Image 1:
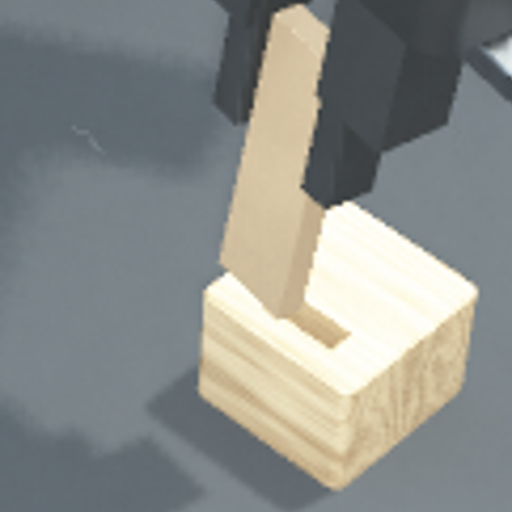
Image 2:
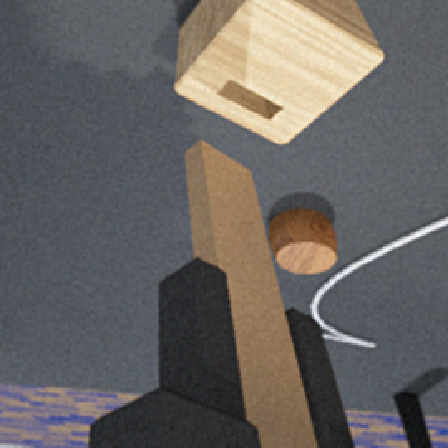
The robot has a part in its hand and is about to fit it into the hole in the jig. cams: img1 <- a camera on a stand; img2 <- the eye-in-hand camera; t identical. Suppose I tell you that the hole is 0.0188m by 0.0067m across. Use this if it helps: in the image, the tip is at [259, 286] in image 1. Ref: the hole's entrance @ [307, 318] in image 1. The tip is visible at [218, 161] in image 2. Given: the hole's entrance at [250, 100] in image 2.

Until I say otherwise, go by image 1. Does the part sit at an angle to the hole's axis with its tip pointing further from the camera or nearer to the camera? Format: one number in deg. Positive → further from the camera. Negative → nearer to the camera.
-2
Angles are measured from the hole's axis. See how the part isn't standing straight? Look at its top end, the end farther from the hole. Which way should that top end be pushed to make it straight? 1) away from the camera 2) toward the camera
2
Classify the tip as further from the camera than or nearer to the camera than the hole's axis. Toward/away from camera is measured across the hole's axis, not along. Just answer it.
nearer
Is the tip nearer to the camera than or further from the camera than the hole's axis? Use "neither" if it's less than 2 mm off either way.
nearer
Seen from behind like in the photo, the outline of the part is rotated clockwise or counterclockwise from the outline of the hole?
clockwise
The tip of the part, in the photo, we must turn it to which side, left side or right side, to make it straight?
right
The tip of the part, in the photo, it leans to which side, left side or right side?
left
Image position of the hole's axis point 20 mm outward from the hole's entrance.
[314, 250]
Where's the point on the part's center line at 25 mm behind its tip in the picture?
[281, 196]
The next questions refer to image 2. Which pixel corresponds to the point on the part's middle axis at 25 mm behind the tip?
[231, 243]
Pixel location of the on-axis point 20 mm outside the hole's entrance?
[256, 154]
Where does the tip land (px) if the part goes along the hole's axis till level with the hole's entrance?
[216, 120]
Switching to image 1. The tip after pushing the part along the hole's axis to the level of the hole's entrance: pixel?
[255, 340]
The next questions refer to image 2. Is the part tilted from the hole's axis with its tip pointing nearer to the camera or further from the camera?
further
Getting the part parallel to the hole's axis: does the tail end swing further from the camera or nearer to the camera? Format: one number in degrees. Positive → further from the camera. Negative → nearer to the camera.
2
